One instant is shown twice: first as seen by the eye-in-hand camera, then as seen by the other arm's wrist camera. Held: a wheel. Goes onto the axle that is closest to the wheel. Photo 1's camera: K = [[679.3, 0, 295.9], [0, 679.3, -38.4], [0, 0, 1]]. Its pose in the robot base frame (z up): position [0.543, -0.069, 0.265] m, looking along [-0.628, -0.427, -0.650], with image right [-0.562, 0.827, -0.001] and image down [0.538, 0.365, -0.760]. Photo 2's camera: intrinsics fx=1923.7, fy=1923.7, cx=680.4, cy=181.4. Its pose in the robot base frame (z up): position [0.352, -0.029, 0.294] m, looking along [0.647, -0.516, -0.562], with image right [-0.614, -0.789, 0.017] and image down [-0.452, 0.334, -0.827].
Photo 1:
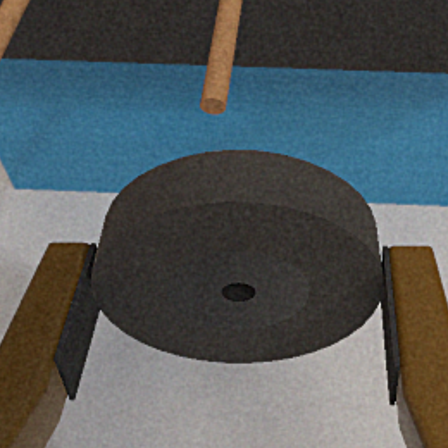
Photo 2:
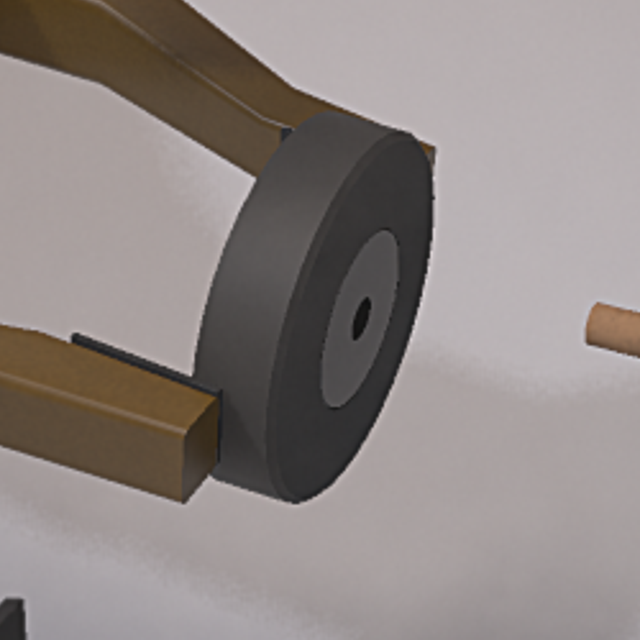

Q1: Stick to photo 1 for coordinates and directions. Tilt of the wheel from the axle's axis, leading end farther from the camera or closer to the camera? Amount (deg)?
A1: farther, 6 degrees
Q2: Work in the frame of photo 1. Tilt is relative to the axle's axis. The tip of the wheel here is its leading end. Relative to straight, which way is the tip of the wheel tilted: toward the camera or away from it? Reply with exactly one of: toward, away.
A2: away
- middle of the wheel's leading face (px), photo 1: (241, 236)
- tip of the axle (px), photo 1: (212, 106)
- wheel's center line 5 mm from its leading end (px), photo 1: (240, 265)
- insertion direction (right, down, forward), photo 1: [0.04, -0.65, 0.76]
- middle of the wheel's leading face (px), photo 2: (361, 318)
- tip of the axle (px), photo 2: (593, 323)
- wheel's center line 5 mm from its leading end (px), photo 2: (319, 306)
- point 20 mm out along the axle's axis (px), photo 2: (428, 282)
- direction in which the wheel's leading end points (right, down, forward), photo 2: [0.95, 0.26, -0.17]
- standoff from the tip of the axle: 24.3 mm
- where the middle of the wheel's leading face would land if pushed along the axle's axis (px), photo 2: (564, 371)
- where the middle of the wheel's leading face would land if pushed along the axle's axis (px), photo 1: (255, 110)
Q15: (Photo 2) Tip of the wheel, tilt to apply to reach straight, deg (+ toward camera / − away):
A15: 7°
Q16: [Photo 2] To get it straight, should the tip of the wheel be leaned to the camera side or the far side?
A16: Lean it 7° to the camera side.
